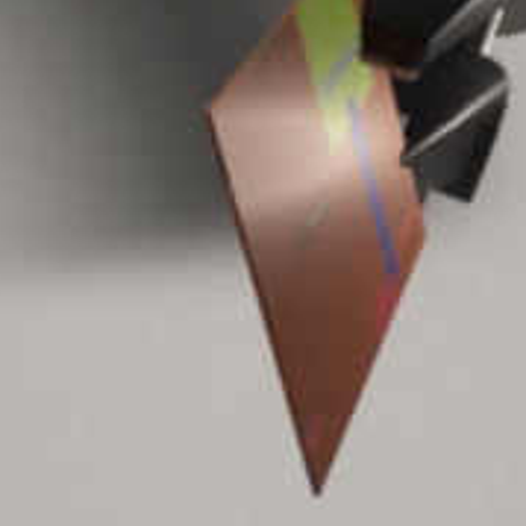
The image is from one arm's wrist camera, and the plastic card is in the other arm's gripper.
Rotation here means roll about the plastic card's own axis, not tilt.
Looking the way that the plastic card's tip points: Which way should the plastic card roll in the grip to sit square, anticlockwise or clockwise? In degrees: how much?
32° anticlockwise
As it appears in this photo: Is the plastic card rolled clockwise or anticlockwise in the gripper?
anticlockwise
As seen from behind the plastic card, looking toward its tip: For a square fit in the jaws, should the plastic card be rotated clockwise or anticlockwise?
anticlockwise
